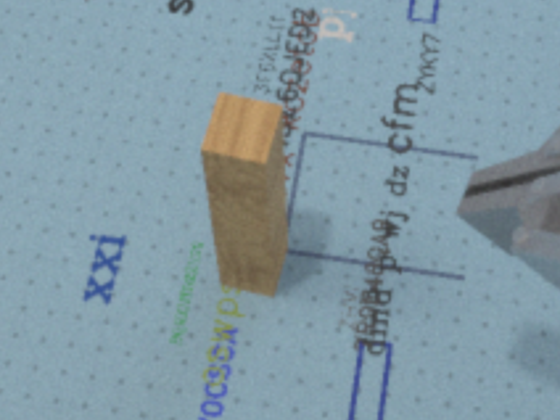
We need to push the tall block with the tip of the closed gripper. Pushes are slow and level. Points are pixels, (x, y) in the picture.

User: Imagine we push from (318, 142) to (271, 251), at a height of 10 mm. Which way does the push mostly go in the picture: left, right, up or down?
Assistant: down

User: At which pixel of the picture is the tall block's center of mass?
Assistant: (248, 202)

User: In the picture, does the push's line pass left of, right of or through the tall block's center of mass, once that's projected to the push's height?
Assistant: Right of it

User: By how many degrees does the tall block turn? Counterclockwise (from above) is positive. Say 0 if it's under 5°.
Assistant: -43
